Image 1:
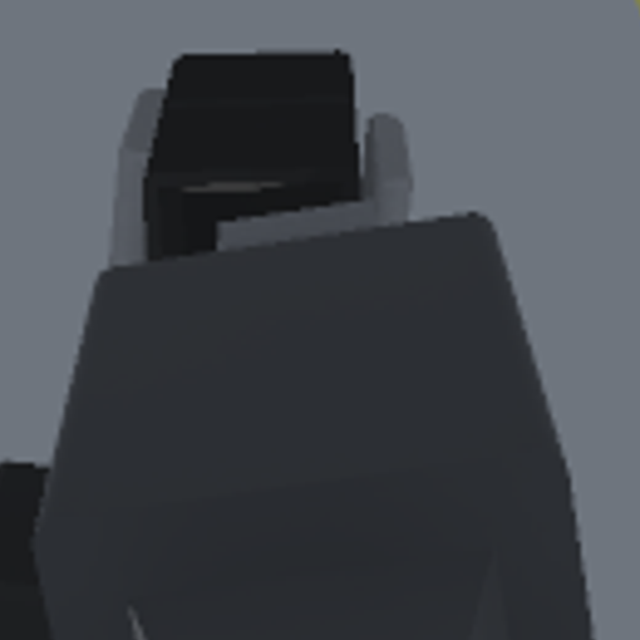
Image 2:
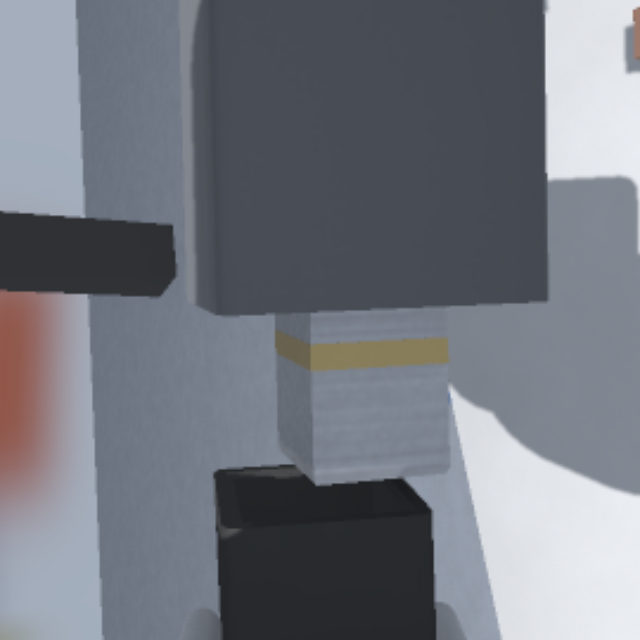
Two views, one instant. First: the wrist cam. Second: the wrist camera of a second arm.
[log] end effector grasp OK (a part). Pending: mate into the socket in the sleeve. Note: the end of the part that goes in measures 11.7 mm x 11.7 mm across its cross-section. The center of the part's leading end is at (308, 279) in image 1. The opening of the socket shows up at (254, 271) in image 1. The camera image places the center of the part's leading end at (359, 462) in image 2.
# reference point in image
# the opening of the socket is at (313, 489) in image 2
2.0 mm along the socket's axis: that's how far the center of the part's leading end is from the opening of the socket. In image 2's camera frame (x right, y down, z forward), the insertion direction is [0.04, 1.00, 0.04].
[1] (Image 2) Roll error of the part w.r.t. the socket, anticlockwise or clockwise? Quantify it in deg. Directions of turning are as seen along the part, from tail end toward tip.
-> 7° anticlockwise
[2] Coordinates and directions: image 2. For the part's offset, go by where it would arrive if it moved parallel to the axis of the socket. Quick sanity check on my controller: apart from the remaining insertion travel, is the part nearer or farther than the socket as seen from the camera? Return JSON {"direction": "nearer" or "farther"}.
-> {"direction": "farther"}
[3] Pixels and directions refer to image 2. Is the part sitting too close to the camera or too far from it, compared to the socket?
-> Too far
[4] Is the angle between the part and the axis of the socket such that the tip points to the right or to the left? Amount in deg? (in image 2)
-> 1° left
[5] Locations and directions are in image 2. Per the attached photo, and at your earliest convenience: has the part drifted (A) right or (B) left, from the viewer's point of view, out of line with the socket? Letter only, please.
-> A
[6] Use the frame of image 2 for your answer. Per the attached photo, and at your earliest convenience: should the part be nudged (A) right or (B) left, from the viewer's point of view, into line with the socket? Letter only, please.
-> B
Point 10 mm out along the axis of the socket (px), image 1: (250, 329)
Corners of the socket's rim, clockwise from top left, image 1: (164, 193), (338, 188), (343, 348), (174, 351)
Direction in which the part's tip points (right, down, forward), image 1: [0.04, -0.23, 0.97]
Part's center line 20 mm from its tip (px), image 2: (354, 234)
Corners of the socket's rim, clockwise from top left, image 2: (232, 473), (371, 463), (408, 508), (242, 520)
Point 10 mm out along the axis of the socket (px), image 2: (308, 375)
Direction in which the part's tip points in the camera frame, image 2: [0.02, 1.00, 0.03]
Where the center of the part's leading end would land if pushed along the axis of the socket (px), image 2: (360, 485)
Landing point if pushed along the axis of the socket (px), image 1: (308, 268)
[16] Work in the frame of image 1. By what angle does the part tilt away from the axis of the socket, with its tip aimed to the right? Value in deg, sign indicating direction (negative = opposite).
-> -1
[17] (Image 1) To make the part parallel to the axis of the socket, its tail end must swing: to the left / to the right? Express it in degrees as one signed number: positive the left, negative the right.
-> 1
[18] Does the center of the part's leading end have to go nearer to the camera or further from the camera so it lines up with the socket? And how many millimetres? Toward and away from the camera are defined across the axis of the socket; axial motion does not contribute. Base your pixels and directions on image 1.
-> 0.5 mm further
